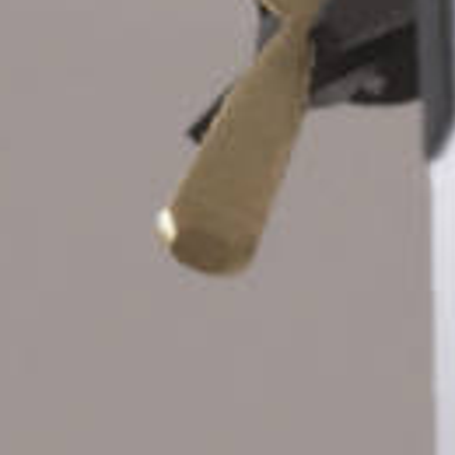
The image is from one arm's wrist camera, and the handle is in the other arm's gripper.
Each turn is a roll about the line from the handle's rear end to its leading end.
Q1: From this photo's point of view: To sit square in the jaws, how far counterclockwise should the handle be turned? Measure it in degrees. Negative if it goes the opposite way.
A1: -20

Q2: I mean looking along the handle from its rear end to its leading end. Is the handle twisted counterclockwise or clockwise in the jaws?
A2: Clockwise
